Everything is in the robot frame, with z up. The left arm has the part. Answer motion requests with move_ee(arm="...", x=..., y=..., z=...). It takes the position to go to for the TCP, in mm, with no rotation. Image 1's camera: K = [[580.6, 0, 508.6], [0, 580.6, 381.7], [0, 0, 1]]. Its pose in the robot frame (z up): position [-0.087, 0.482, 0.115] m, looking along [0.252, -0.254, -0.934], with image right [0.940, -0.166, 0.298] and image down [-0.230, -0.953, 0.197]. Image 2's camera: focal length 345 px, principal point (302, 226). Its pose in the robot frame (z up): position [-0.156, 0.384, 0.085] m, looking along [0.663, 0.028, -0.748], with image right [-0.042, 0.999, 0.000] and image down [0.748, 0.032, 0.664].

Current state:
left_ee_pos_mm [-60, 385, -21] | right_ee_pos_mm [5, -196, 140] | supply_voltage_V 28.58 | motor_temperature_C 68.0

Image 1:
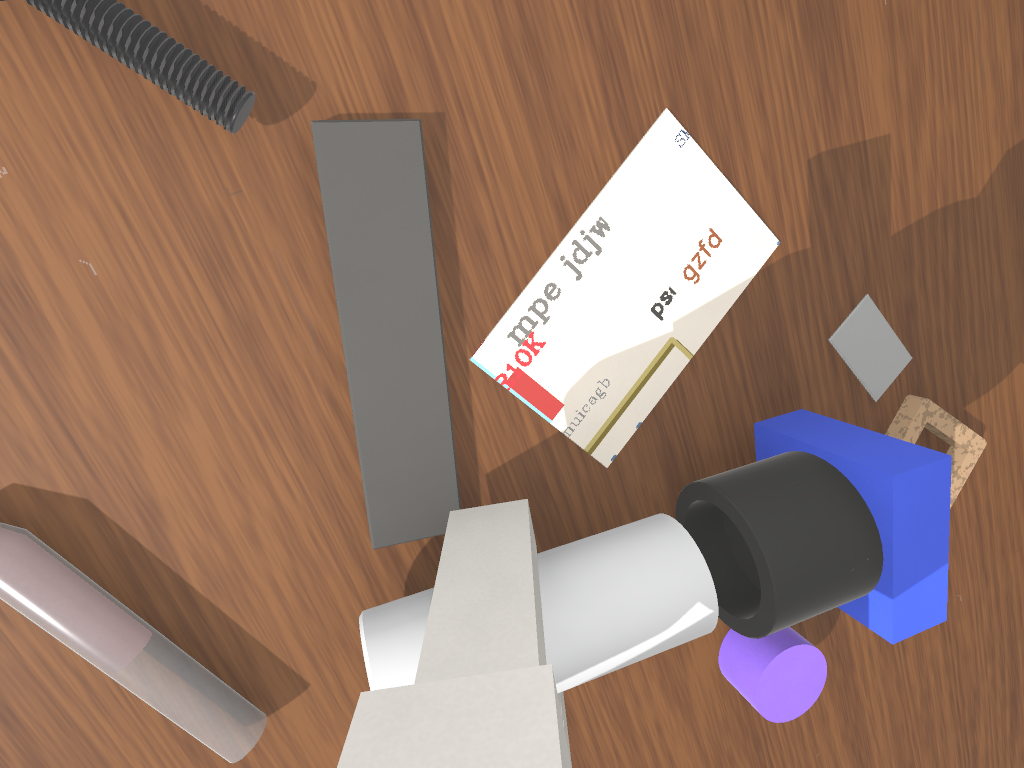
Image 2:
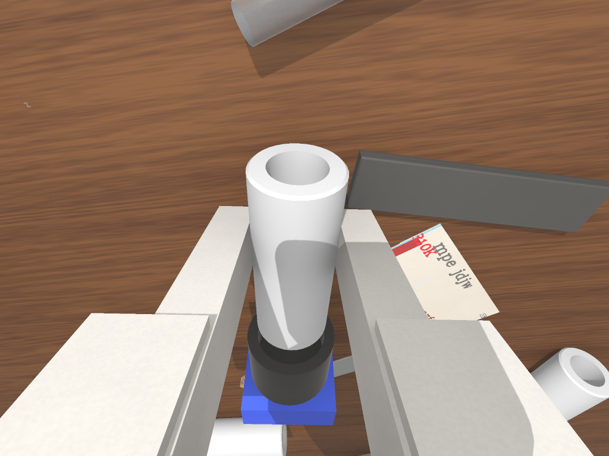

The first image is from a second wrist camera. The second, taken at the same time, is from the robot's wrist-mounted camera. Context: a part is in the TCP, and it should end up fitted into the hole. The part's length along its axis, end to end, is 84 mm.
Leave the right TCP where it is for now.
move_ee(arm="right", x=5, y=-196, z=140)
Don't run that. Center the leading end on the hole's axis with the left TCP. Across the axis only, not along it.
move_ee(arm="left", x=-60, y=385, z=-21)
